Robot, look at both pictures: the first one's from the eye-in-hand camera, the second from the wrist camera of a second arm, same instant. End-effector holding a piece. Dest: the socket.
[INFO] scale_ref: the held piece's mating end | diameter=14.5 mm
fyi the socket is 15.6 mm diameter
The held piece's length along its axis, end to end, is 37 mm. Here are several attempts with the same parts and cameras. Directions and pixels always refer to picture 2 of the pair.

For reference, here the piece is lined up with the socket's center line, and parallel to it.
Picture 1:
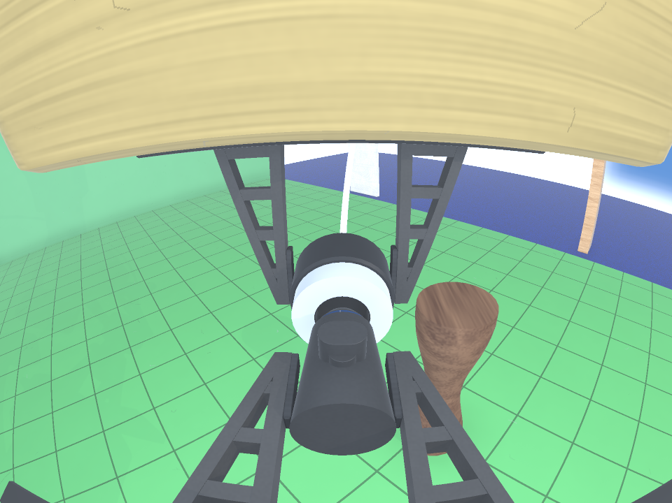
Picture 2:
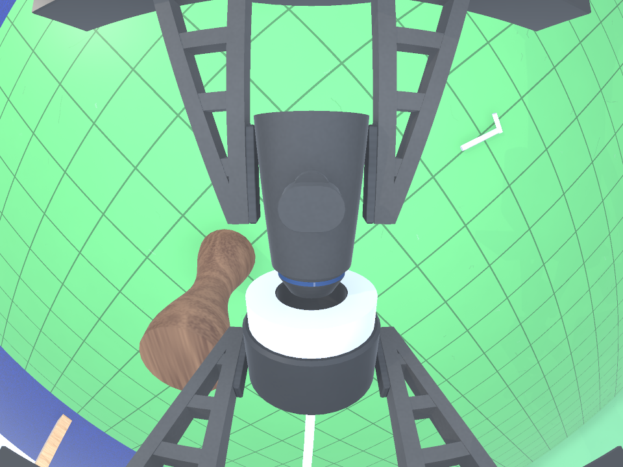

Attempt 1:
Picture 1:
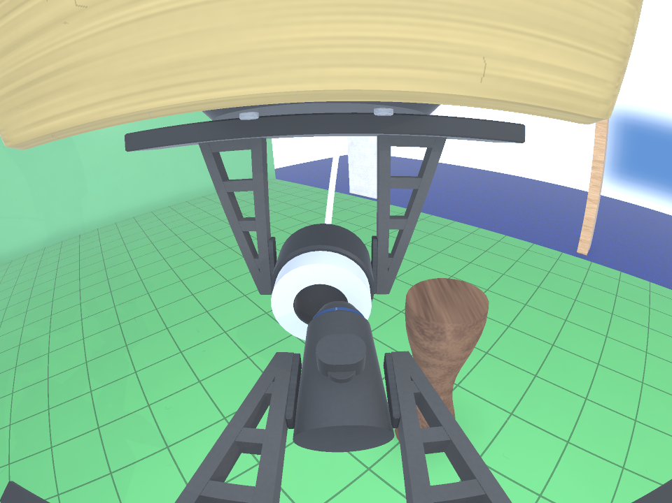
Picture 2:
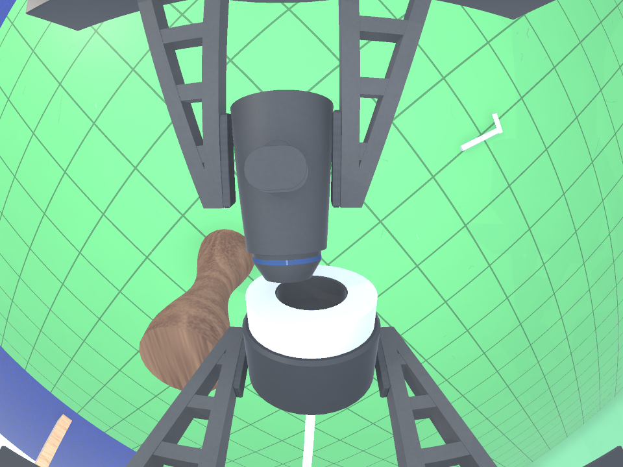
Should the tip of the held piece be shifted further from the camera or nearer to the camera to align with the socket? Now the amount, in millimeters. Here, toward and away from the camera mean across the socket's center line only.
1.0 mm further
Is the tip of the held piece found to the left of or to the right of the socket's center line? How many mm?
5.1 mm left
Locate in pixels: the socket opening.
(311, 291)
